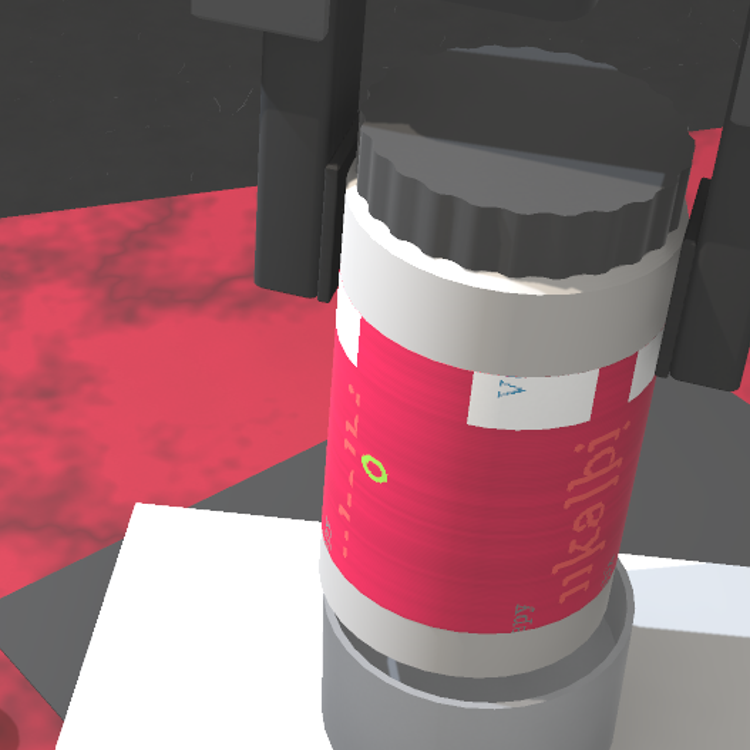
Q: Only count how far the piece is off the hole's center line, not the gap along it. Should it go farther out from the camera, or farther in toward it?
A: Farther in toward the camera, 0.7 mm.
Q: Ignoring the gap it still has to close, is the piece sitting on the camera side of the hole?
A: No
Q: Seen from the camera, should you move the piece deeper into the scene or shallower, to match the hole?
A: Shallower
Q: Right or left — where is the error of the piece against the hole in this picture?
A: Left
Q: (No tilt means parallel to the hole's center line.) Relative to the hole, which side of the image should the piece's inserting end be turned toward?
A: Right
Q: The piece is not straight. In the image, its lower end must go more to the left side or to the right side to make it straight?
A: right
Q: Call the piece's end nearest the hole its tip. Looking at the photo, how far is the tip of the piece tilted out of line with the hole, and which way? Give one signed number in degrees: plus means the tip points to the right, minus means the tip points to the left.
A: -2°
